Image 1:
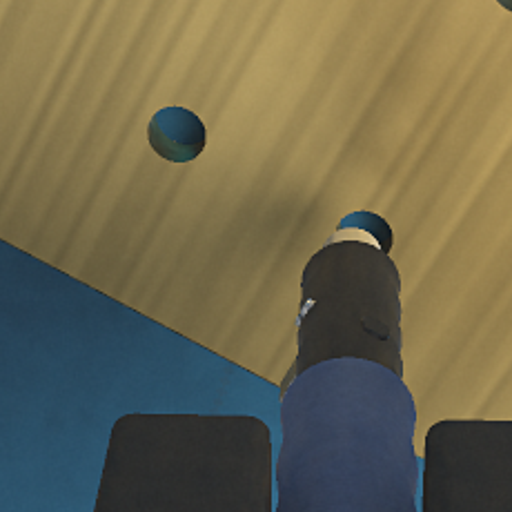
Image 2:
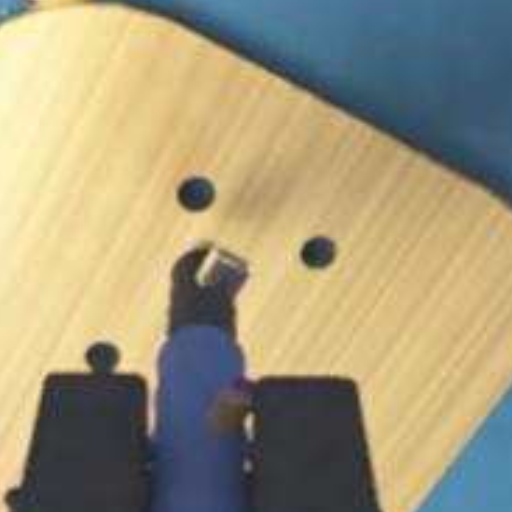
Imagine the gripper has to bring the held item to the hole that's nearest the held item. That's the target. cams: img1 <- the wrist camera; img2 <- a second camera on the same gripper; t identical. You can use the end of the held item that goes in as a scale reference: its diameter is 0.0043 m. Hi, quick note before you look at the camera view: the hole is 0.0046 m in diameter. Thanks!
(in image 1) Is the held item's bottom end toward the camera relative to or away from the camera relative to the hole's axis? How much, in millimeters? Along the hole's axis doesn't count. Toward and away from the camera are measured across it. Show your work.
Image 1: leading end at [351, 253], hole at [363, 237]
Image 2: leading end at [203, 256], hole at [196, 194]
Let g be the gap along the axis, d the offset away from image 1's camera, and s the offset to the right in image 1
s ≈ -0.6 mm
In image 1 it looks 1.3 mm out along the axis: 0.44 g + 0.9 d = 1.3
In image 2 it looks 6.6 mm out along the axis: 0.4 g - 0.84 d - 0.36 s = 6.6
Solving: g = 9.4 mm, d = -3.1 mm
Final answer: Toward, 3.1 mm

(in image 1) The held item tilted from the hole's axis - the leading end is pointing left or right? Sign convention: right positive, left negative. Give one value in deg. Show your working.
Leading end at [351, 253]
30 mm back along its center line: [347, 478]
If it were straight, that would be at [296, 475]
The difference has a component of 49.5 px right
At about 16.92 px/mm, that's 49.5 / 16.92 = 2.9 mm
Its tail end leans asin(2.9 / 30) = 6° that way, so its leading end points left
Final answer: -6
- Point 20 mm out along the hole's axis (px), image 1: [334, 362]
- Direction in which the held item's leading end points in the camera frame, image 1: [0.00, -0.53, 0.85]
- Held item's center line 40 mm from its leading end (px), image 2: [199, 473]
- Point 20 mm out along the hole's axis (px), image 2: [213, 275]
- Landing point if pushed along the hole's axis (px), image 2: [195, 220]
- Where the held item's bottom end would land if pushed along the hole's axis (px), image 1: [364, 200]

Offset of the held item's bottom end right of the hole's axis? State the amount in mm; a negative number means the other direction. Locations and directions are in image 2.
-0.6

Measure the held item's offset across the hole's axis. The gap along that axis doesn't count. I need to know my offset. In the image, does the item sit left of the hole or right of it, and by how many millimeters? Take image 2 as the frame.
Left of it, 0.6 mm
